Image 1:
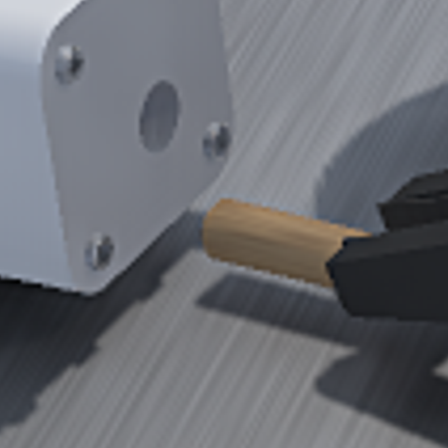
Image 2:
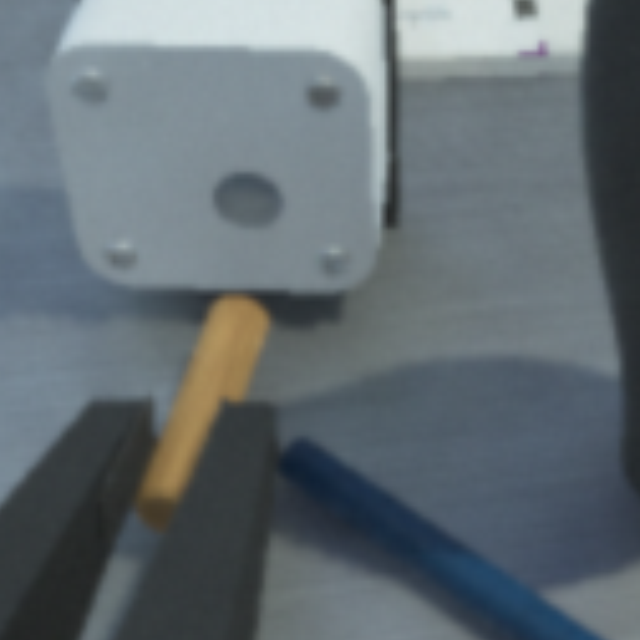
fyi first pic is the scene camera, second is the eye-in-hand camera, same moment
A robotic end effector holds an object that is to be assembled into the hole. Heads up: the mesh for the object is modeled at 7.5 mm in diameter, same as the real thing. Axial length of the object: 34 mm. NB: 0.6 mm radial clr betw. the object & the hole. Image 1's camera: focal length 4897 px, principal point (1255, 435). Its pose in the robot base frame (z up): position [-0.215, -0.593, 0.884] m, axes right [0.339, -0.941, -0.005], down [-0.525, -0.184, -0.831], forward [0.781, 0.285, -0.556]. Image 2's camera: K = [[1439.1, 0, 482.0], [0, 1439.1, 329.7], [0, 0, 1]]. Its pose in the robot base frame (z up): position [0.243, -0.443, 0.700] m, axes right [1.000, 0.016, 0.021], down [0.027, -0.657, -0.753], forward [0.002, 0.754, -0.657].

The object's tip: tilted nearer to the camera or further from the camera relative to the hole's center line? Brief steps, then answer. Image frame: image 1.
Tip at (216, 227)
10 mm back along its center line: (286, 245)
If it were straight, that would be at (291, 242)
The difference has a component of 3.3 px nearer to the camera
At about 4.02 px/mm, that's 3.3 / 4.02 = 0.8 mm
Its back end leans asin(0.8 / 10) = 5° that way, so its tip points further from the camera
Answer: further
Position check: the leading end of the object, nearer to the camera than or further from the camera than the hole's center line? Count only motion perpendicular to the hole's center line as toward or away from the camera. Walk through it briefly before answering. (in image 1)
Image 1: tip at (216, 227), hole at (159, 117)
Image 2: tip at (240, 316), hole at (248, 201)
Let g be the gap along the axis, d the offset away from image 1's camera, and s the offset downward in image 1
s ≈ 11.6 mm
In image 1 it looks 8.9 mm out along the axis: 0.87 g + 0.49 d - 0.01 s = 8.9
In image 2 it looks 2.3 mm across the axis (right is positive): 0.94 d - 0.33 s = 2.3
Solving: g = 6.7 mm, d = 6.5 mm
Answer: further
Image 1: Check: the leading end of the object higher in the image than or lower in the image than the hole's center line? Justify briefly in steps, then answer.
Tip at (216, 227), hole at (159, 117)
Gap along the axis ≈ 6.6 mm
Pushed straight in, it lands at (168, 218)
Its miss has a component of 97.1 px toward the bottom of the picture
Scale that way ≈ 8.39 px/mm
Offset = 97.1 / 8.39 = 11.6 mm
Answer: lower
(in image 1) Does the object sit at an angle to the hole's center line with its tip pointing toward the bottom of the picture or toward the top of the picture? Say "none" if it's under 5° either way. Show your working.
Tip at (216, 227)
10 mm back along its center line: (286, 245)
If it were straight, that would be at (291, 242)
The difference has a component of 3.7 px toward the bottom of the picture
At about 8.42 px/mm, that's 3.7 / 8.42 = 0.4 mm
Its back end leans asin(0.4 / 10) = 2° that way, so its tip points toward the top of the picture
Answer: none
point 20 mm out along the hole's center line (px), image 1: (309, 145)
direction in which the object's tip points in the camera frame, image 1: [-0.90, -0.22, 0.36]
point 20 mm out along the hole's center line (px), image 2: (224, 305)
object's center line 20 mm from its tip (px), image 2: (199, 425)
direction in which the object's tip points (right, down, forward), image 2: [0.11, -0.64, 0.76]
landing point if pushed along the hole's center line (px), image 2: (247, 283)
